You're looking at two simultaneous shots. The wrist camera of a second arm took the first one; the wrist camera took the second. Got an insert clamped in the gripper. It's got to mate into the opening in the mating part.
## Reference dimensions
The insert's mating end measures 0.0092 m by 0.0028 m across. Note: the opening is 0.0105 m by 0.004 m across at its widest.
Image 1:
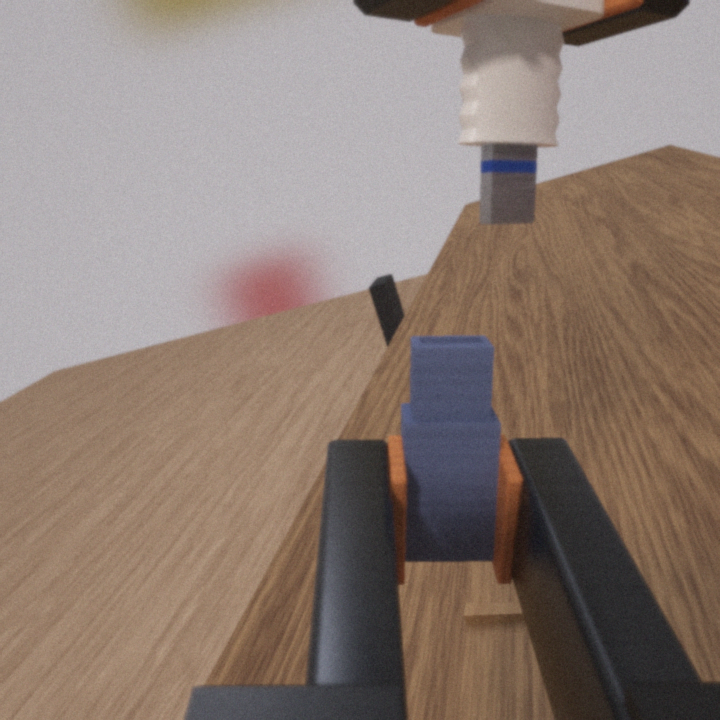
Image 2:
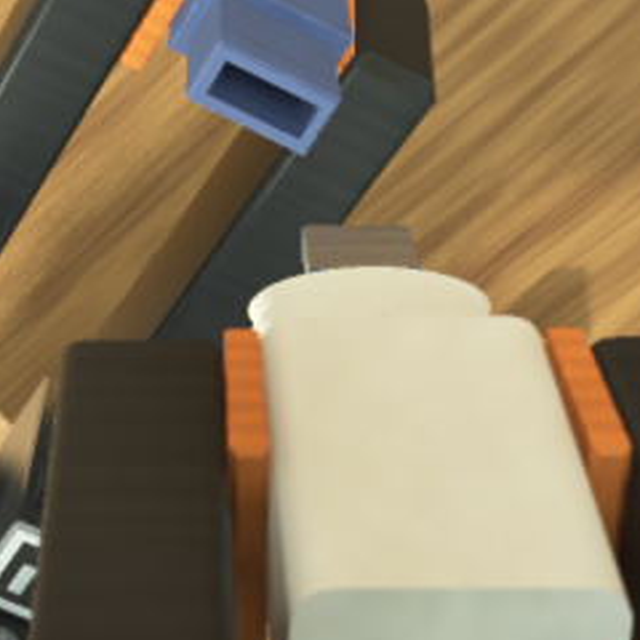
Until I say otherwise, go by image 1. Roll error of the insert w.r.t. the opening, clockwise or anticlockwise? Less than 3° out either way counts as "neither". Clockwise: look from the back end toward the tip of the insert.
Anticlockwise
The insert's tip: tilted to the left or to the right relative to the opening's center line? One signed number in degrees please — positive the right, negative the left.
0.9
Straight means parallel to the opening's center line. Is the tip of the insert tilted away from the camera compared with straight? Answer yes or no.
no
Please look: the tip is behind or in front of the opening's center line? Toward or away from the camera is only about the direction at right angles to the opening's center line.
Behind
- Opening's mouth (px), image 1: (451, 340)
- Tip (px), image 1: (506, 223)
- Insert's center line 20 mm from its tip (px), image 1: (511, 92)
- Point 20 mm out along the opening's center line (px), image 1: (454, 220)
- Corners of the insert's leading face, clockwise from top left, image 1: (480, 224), (521, 223), (532, 223), (491, 224)
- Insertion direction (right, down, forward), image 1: [0.01, 0.96, 0.29]
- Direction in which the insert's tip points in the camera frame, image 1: [0.02, 0.97, 0.23]
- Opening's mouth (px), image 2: (263, 100)
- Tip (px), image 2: (354, 238)
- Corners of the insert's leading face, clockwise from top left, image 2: (305, 225), (405, 224), (404, 251), (304, 252)
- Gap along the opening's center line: 19 mm
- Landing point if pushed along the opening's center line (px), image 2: (340, 136)
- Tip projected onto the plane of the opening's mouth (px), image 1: (500, 339)
